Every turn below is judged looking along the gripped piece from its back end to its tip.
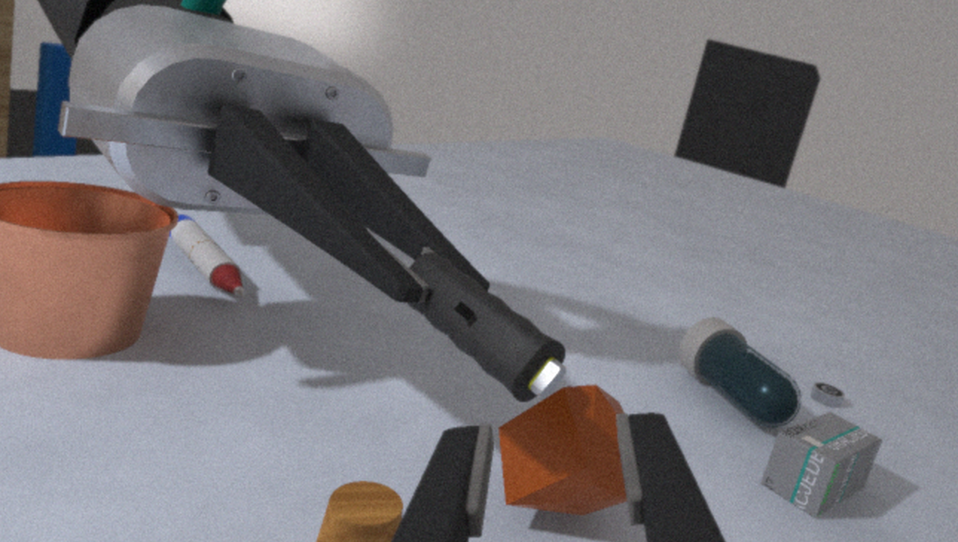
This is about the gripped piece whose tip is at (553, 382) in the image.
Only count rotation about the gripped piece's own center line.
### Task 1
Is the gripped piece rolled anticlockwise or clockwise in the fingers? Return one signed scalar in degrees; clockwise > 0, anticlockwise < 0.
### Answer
-32
